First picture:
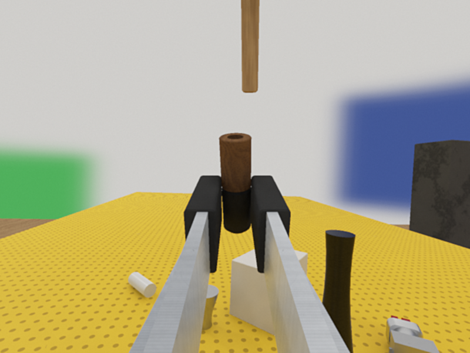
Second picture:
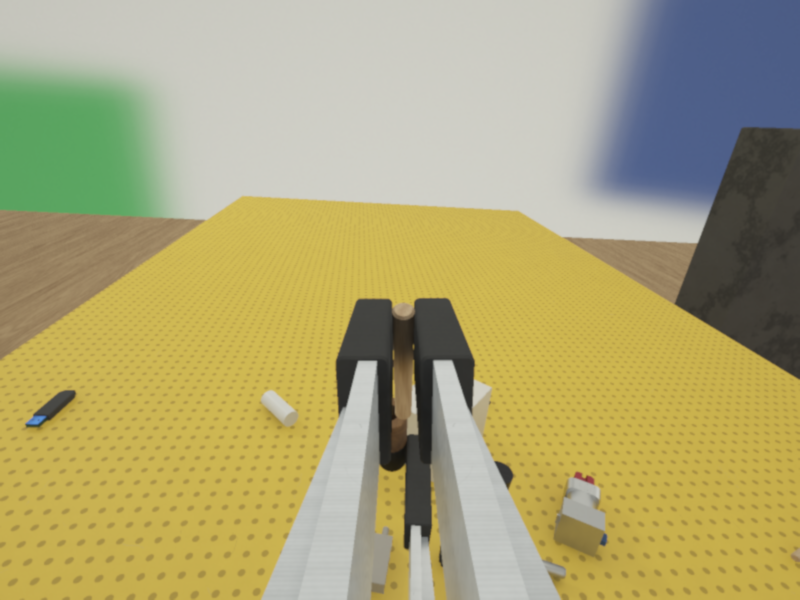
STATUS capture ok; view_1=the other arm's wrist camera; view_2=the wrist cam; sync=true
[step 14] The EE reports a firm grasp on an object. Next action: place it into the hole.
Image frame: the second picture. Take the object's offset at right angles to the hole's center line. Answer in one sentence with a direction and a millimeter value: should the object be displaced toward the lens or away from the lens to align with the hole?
It should be displaced 10.6 mm away from the lens.
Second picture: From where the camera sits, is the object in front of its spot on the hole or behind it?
in front
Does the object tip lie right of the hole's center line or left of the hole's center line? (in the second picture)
Right
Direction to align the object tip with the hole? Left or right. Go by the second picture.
Left
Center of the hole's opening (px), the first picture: [235, 136]
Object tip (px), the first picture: [249, 92]
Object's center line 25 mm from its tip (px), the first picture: [250, 13]
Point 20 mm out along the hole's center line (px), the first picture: [234, 90]
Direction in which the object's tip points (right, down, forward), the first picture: [0.02, 0.91, 0.42]
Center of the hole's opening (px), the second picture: [390, 412]
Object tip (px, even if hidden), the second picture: [403, 412]
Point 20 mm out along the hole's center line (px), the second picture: [388, 388]
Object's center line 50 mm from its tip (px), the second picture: [403, 328]
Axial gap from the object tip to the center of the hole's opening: 20.2 mm
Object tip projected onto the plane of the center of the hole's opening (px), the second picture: [403, 435]
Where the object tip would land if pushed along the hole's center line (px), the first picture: [249, 143]
